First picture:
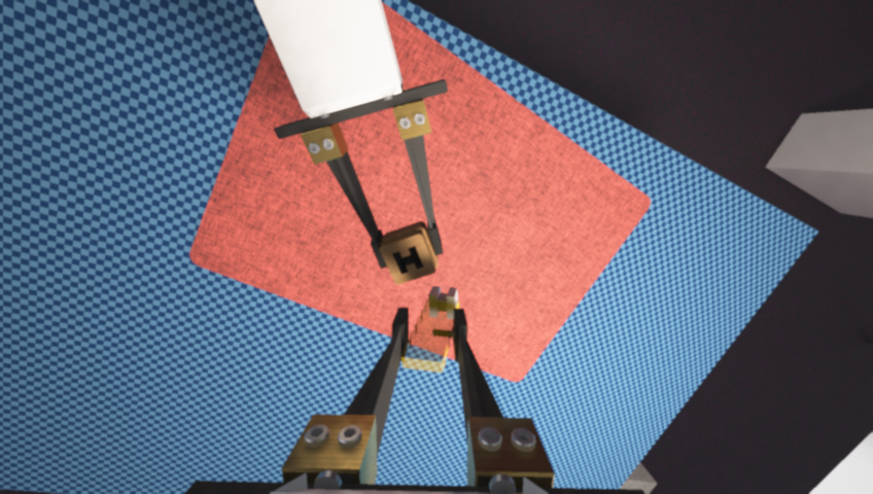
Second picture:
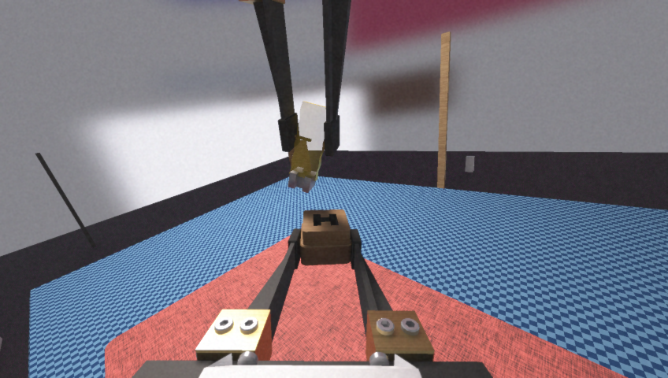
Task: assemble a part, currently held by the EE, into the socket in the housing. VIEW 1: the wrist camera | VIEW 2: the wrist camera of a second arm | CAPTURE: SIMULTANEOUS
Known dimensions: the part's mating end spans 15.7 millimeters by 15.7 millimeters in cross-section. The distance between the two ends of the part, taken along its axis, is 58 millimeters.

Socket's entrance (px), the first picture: [408, 260]
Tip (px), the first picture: [445, 297]
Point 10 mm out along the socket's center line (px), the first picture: [406, 267]
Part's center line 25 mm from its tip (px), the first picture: [436, 320]
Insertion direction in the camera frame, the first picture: [0.00, -0.37, 0.93]
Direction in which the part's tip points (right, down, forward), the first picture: [0.21, -0.37, 0.90]
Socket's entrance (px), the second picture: [325, 219]
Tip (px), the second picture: [301, 186]
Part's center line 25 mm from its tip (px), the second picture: [307, 154]
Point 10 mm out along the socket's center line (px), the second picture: [325, 205]
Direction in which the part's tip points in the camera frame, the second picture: [-0.23, 0.89, 0.38]
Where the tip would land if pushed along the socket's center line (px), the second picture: [301, 203]
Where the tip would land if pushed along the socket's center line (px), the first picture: [444, 286]
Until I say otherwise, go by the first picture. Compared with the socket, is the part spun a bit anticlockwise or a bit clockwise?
clockwise
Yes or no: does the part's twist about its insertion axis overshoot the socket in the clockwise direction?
Yes
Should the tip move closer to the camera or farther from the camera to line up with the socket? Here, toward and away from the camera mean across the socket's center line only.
Closer
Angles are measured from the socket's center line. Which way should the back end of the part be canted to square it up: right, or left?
It should be canted right.
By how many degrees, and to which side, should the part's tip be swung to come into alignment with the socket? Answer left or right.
12 degrees, left
